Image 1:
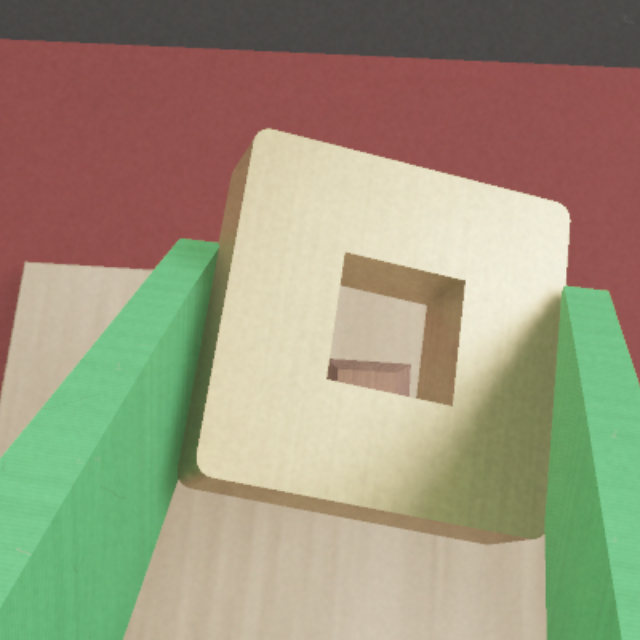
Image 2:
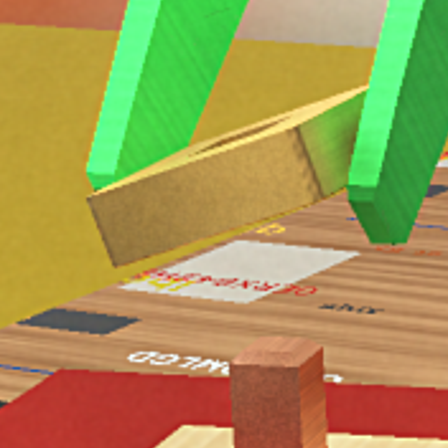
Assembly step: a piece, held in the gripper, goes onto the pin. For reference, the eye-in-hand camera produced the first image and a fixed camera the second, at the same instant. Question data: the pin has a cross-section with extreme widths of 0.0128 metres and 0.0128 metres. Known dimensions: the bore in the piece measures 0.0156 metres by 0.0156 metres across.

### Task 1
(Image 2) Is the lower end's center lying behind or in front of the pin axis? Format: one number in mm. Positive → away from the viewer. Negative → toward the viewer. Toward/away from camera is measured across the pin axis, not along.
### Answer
-1.1
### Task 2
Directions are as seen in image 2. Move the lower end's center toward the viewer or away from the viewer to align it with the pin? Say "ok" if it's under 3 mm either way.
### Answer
ok
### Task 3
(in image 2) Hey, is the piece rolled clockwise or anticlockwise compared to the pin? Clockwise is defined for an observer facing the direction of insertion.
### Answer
clockwise
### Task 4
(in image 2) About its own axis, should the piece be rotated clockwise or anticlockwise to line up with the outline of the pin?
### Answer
anticlockwise
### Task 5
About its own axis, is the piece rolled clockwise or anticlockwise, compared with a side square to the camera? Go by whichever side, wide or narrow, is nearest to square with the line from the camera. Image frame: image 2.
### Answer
clockwise
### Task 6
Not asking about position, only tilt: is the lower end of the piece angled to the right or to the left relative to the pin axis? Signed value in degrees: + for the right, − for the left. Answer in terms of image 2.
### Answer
17.9
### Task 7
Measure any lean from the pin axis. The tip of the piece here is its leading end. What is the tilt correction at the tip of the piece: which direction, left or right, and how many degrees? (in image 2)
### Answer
Left, 17.9°
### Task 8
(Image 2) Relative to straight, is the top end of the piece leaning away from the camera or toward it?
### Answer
It leans 7.9 degrees away from the camera.
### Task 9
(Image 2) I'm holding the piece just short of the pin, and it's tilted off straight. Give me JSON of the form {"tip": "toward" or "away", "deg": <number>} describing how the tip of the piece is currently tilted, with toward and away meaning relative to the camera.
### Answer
{"tip": "toward", "deg": 7.9}
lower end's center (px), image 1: (363, 350)
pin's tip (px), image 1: (365, 400)
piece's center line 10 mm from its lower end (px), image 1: (389, 333)
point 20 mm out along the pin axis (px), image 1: (363, 368)
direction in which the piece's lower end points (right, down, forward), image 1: [-0.27, 0.32, 0.91]
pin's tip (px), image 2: (275, 344)
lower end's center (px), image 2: (265, 206)
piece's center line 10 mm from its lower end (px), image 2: (245, 153)
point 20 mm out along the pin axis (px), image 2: (270, 234)
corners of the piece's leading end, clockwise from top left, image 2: (109, 270), (215, 211), (415, 145), (322, 201)
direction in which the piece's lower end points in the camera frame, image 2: [0.35, 0.93, 0.11]
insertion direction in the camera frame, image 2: [0.03, 0.98, 0.22]
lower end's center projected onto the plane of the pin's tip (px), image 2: (273, 346)
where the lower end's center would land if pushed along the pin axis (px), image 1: (366, 392)
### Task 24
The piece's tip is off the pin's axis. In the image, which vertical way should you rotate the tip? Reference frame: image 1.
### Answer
Down
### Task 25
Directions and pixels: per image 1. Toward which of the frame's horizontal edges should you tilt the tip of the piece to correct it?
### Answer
Toward the bottom edge
